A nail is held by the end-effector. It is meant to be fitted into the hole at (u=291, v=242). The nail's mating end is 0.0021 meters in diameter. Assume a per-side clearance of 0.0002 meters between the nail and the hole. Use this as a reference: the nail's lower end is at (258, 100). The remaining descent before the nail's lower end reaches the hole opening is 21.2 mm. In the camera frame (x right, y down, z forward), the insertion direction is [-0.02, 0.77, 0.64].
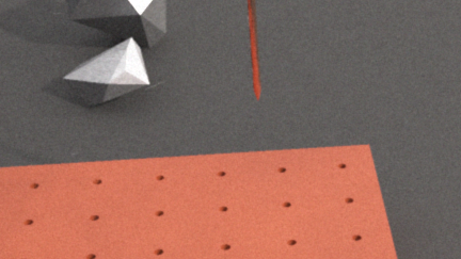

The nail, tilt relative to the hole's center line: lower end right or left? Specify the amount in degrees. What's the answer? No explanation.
0 degrees
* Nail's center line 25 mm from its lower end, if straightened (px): (252, 12)
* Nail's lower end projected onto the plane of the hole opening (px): (262, 167)
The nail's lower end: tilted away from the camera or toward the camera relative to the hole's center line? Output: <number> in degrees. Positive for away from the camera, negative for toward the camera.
-1
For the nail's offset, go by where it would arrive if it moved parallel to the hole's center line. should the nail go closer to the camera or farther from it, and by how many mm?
closer to the camera, 34.5 mm
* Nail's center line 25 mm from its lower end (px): (251, 11)
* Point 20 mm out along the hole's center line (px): (288, 176)
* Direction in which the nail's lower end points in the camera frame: [0.00, 0.79, 0.62]
